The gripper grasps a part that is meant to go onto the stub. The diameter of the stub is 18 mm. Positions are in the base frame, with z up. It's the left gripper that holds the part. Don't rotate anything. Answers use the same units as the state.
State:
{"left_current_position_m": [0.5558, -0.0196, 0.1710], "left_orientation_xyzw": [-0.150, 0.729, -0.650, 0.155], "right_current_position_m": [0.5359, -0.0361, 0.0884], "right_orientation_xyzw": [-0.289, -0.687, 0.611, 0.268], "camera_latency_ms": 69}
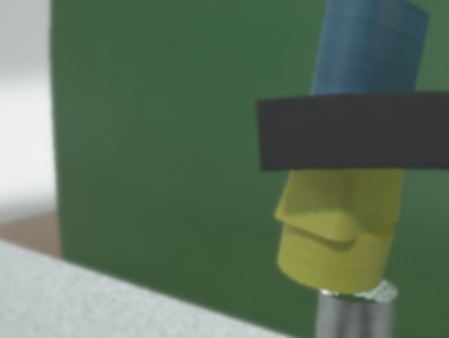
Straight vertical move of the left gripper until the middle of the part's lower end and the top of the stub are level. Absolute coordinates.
[0.5558, -0.0196, 0.1657]
